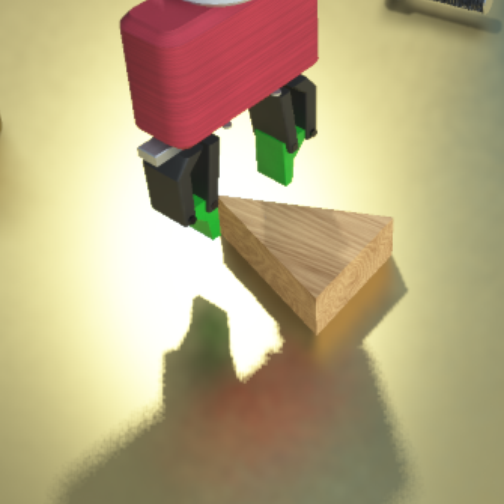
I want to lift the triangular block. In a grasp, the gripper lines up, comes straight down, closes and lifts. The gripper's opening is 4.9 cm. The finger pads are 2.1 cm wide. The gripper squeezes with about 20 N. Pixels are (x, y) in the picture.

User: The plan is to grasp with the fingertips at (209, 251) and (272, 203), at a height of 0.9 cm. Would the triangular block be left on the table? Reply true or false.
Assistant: false
